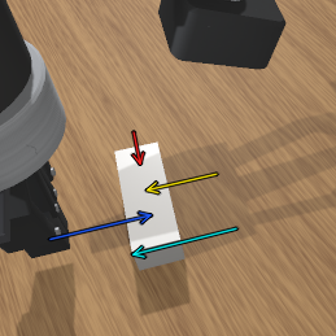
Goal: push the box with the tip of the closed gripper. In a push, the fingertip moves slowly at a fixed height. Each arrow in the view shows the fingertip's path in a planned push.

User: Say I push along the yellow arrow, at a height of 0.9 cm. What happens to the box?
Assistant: It slides, and turns counterclockwise by about 15° (seen from above).
